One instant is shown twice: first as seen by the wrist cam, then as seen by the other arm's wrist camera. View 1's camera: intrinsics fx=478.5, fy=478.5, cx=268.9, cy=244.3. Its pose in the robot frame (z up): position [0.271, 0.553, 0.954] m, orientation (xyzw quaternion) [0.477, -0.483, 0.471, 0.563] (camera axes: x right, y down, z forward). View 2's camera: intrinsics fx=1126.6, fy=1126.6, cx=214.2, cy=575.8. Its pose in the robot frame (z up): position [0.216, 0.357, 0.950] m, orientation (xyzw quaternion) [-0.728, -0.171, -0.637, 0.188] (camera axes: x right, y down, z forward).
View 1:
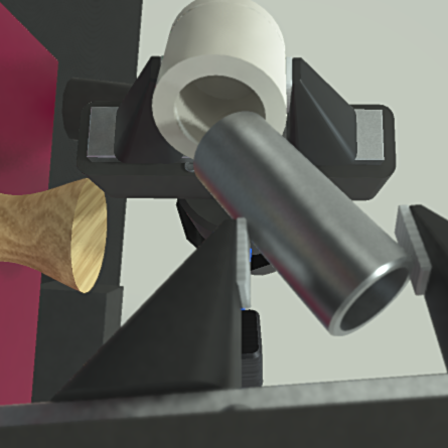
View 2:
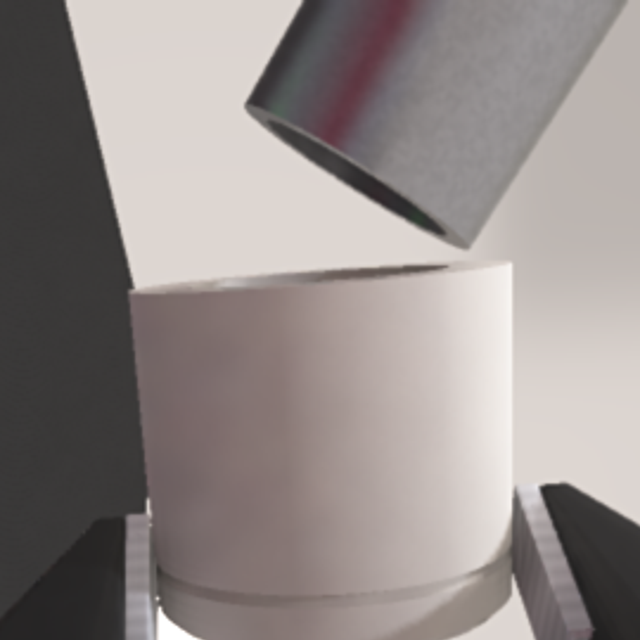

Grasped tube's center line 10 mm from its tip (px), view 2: (425, 66)
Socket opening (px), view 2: (317, 276)

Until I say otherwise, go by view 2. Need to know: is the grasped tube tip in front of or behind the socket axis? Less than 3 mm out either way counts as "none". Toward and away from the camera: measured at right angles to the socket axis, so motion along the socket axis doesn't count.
In front

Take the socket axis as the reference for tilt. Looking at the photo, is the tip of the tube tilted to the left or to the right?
To the left.

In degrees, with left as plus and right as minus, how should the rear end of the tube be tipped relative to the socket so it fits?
+35°
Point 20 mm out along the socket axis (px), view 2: (304, 29)
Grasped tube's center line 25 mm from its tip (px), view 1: (292, 213)
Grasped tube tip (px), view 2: (357, 179)
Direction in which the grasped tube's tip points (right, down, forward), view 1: [-0.57, -0.66, 0.49]

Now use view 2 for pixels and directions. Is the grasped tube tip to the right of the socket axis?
Yes
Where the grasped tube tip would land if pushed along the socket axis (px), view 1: (233, 131)
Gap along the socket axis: 7.7 mm
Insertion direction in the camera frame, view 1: [0.01, -0.79, 0.62]
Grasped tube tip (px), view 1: (232, 150)
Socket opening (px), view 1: (220, 116)
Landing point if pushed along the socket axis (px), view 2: (360, 274)
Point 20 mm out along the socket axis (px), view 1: (213, 171)
